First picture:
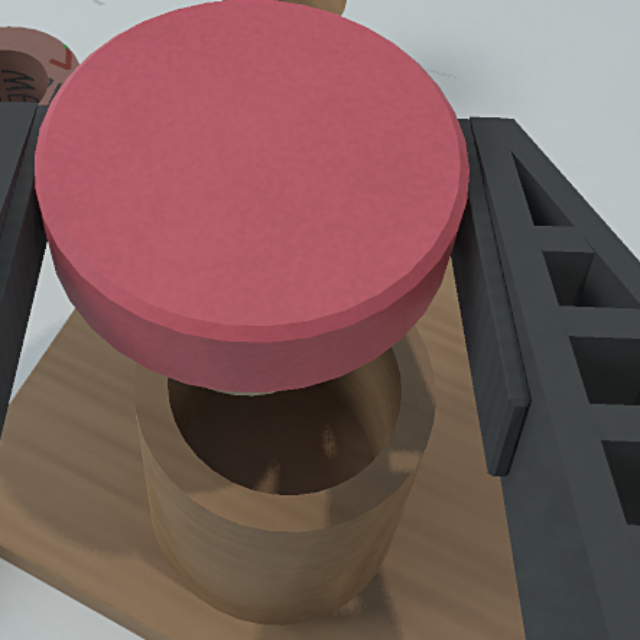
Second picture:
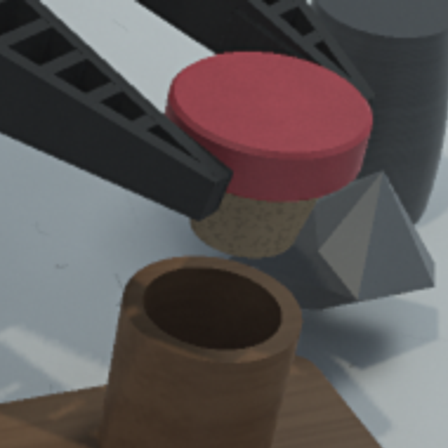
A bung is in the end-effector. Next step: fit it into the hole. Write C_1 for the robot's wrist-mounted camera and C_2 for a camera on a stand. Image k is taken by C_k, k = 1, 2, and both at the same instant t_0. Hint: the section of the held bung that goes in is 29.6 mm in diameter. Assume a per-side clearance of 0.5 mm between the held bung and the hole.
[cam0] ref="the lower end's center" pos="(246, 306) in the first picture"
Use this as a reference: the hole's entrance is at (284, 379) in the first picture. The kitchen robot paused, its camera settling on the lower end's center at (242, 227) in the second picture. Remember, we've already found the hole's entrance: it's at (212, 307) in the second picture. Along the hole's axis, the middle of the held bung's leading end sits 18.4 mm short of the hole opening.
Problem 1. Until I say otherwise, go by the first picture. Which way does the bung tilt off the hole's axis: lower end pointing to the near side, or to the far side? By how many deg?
0°
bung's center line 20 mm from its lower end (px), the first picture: (249, 206)
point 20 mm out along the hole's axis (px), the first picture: (292, 300)
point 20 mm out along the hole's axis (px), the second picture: (228, 230)
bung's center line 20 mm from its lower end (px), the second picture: (261, 145)
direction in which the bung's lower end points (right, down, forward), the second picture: [-0.06, 0.72, 0.69]
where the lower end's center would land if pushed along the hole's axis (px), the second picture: (227, 298)
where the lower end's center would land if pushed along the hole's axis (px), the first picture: (244, 378)

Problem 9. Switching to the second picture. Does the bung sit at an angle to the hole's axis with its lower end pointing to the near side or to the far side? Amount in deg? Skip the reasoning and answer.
0°
